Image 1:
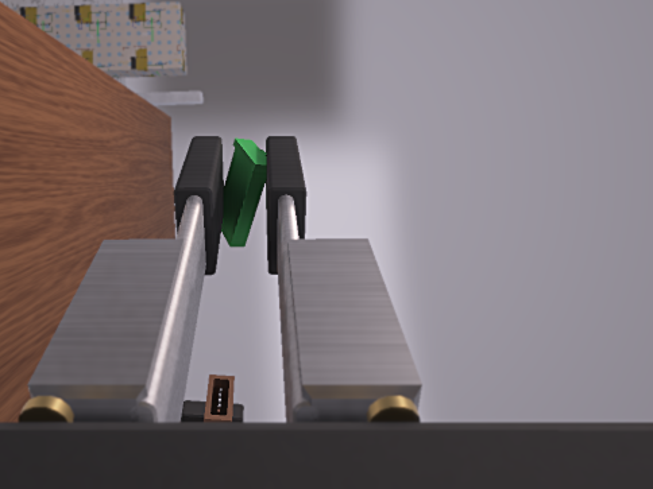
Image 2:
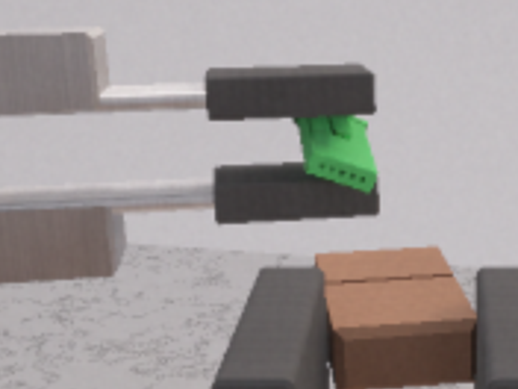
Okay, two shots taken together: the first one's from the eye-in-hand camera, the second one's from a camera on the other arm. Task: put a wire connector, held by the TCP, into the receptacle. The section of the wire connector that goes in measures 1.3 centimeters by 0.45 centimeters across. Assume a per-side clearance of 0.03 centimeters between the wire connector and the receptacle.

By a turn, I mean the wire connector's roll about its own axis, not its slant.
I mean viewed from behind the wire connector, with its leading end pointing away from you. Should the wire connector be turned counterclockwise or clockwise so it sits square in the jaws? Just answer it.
Clockwise
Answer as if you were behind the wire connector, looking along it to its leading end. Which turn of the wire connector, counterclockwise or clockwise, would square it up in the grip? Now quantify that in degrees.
Clockwise, 23 degrees
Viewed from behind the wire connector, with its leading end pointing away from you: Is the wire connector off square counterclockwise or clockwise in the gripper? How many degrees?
Counterclockwise, 23 degrees
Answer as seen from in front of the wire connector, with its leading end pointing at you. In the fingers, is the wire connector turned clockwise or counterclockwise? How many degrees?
Clockwise, 23 degrees
